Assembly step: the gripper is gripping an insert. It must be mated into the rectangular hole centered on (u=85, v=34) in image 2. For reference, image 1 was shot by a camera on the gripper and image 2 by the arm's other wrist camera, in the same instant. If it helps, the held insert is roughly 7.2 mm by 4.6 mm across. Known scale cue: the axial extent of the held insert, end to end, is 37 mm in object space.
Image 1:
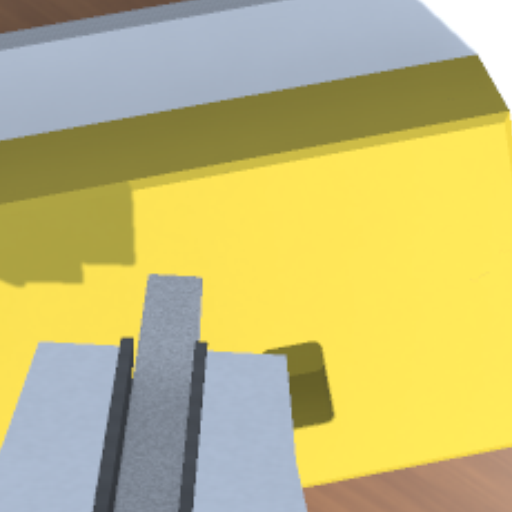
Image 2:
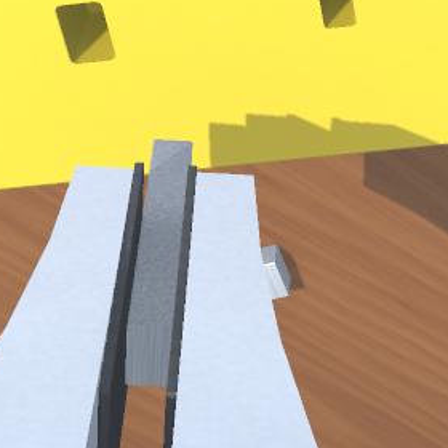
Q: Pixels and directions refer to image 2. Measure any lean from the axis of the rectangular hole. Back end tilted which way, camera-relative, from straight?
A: Toward the camera.
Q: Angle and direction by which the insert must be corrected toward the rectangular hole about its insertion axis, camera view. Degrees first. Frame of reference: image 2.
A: 14° counterclockwise
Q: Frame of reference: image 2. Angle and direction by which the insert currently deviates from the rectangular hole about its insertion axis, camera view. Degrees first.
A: 14° clockwise
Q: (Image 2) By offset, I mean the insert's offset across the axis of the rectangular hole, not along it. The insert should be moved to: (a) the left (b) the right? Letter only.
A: a
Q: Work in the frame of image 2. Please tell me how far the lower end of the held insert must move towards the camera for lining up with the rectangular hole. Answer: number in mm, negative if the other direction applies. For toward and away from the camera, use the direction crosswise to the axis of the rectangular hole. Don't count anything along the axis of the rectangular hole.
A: 8.4
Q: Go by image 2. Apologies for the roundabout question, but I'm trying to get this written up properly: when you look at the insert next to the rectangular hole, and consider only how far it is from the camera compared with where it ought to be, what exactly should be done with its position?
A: Move it closer to the camera
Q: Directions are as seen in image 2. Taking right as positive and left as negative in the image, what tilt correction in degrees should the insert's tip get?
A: 2°
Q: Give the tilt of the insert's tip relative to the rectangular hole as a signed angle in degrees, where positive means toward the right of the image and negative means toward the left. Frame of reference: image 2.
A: -2°
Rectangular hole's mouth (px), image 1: [297, 386]
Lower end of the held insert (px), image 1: [173, 313]
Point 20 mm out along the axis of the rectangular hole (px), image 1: [313, 484]
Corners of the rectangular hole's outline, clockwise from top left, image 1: [259, 352], [319, 340], [335, 421], [275, 432]
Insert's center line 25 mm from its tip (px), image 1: [154, 477]
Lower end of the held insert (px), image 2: [172, 166]
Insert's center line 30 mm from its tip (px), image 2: [154, 315]
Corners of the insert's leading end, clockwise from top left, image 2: [153, 139], [192, 141], [190, 194], [151, 192]
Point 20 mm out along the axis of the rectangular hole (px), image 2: [54, 131]
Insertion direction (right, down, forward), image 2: [0.00, -0.58, 0.82]
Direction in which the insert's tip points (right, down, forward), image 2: [-0.07, -0.47, 0.88]
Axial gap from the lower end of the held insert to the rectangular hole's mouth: 10.2 mm
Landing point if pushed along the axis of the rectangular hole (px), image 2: [182, 117]
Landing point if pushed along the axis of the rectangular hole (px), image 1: [172, 270]
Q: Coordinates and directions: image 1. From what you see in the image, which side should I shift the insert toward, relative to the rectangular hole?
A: The right
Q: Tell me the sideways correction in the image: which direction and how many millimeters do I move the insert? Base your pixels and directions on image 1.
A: Right, 10.1 mm
